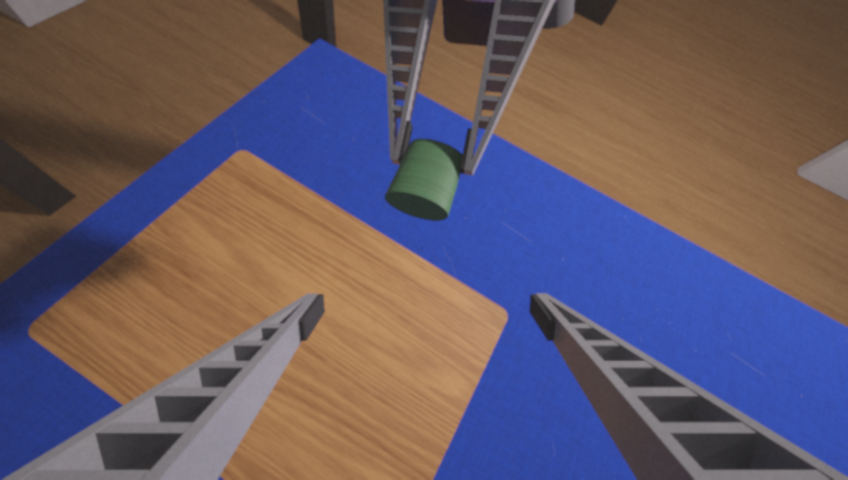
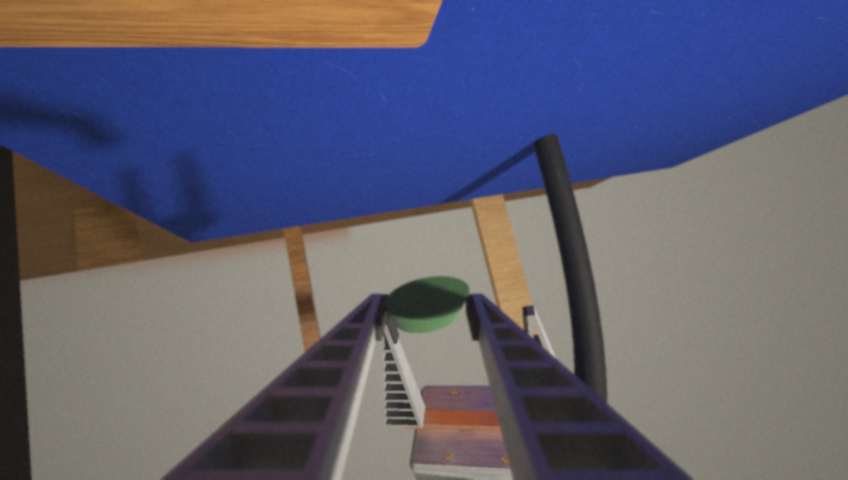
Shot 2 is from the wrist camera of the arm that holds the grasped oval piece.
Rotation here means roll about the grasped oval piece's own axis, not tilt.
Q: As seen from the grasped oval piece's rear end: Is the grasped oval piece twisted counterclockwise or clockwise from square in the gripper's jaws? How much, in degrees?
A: counterclockwise, 12°
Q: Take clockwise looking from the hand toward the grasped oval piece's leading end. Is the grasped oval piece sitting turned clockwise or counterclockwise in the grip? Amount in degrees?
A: counterclockwise, 12°
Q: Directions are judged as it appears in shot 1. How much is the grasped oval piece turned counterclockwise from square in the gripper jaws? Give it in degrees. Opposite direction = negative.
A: -12
